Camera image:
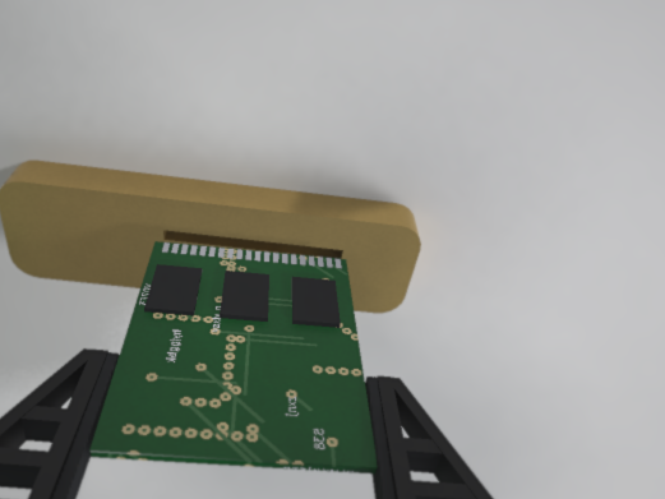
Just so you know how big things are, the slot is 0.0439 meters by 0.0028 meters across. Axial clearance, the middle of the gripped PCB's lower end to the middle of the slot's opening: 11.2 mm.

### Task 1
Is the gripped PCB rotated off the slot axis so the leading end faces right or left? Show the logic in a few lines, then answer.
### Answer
Leading end at x=251, y=252
50 mm back along its center line: x=238, y=432
If it were straight, that would be at x=228, y=440
The difference has a component of 9.0 px right
At about 6.36 px/mm, that's 9.0 / 6.36 = 1.4 mm
Its rear end leans asin(1.4 / 50) = 2° that way, so its leading end points left
Answer: left
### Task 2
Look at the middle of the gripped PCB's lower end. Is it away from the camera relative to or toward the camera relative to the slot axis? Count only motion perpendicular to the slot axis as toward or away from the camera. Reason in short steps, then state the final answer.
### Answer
Leading end at x=251, y=252, slot at x=253, y=245
Gap along the axis ≈ 11.2 mm
Pushed straight in, it lands at x=255, y=224
Its miss has a component of 20.2 px toward the camera
Scale that way ≈ 3.39 px/mm
Offset = 20.2 / 3.39 = 6.0 mm
Answer: toward
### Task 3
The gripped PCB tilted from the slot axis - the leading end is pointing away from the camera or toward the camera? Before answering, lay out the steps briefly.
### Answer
If it were straight, the gripped PCB would be seen about 37° from end-on
It's seen about 34° from end-on
Its rear end leans 37 - 34 = 3° toward the camera, so its leading end points away from the camera
Answer: away
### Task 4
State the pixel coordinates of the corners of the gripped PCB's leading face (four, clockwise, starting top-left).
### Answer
x=156, y=240, x=345, y=258, x=343, y=264, x=156, y=246
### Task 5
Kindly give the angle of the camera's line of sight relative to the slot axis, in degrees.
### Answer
36 degrees
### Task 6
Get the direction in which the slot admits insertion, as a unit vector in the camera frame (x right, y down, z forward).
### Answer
[0.01, -0.64, 0.77]
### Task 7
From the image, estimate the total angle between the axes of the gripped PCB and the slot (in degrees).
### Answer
3 degrees
